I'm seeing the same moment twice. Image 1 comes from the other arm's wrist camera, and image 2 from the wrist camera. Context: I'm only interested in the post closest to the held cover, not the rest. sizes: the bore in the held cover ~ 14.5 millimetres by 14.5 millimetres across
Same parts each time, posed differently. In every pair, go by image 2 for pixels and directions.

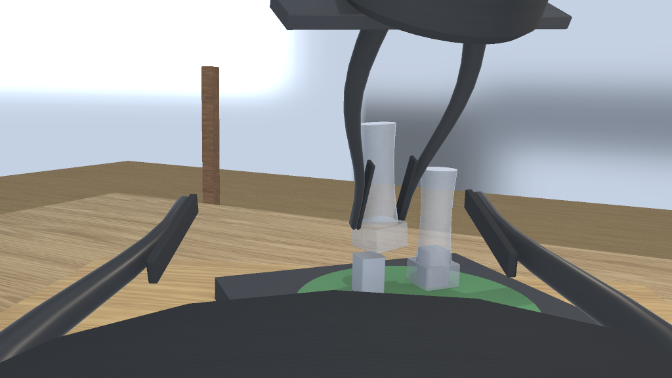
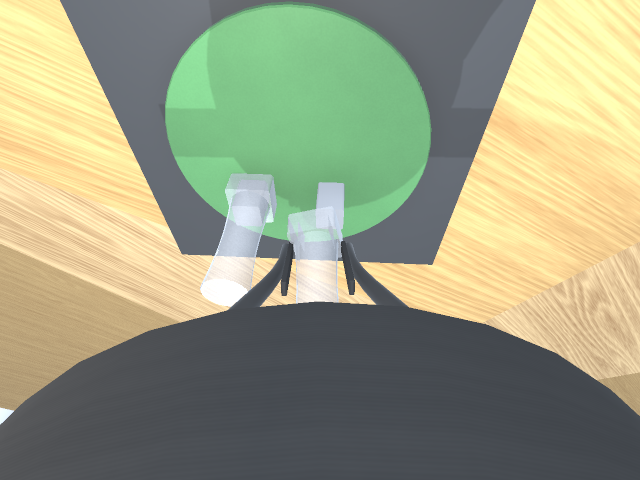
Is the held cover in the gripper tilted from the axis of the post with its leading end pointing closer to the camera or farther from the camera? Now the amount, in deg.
0 degrees
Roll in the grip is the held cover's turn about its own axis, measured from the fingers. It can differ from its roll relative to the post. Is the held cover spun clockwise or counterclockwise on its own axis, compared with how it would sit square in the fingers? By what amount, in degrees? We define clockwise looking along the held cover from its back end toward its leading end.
14 degrees counterclockwise
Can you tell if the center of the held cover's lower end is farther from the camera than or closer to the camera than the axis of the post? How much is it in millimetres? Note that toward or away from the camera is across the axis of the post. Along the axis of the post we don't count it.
1 mm farther
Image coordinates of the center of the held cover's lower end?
[316, 225]

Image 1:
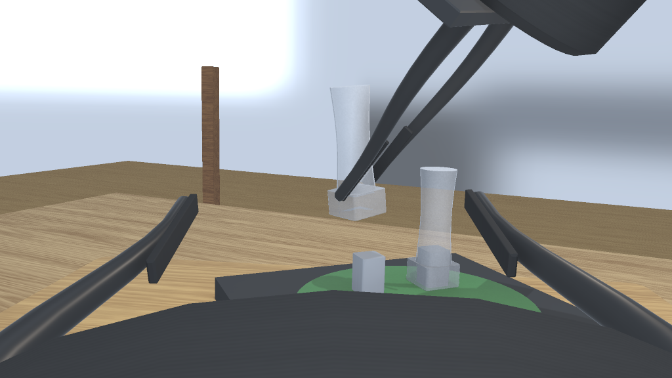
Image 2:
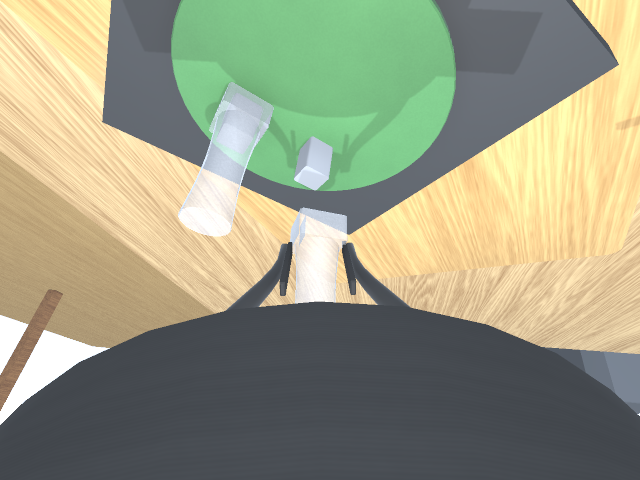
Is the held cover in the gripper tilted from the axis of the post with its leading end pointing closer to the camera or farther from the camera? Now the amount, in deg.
2 degrees closer
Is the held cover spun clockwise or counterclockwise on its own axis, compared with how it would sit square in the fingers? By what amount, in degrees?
17 degrees clockwise
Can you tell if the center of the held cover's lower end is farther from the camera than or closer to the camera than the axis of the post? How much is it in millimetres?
3 mm farther
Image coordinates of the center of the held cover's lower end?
[318, 222]

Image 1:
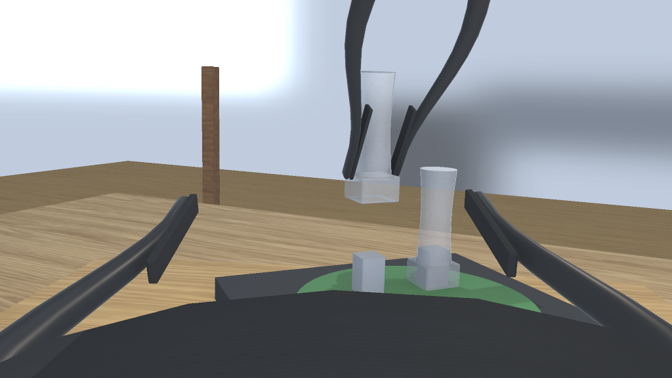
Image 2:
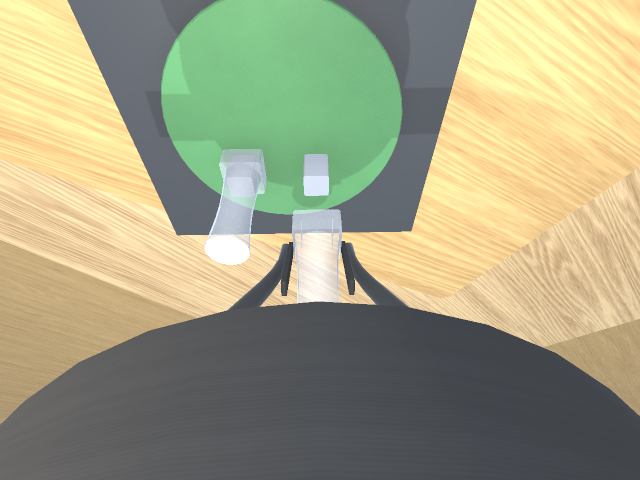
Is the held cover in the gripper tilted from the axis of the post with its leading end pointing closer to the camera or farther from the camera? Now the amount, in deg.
0 degrees
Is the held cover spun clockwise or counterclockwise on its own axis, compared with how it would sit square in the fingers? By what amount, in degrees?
0 degrees
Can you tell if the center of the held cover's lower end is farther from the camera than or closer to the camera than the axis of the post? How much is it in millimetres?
0 mm
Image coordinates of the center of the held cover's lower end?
[316, 225]
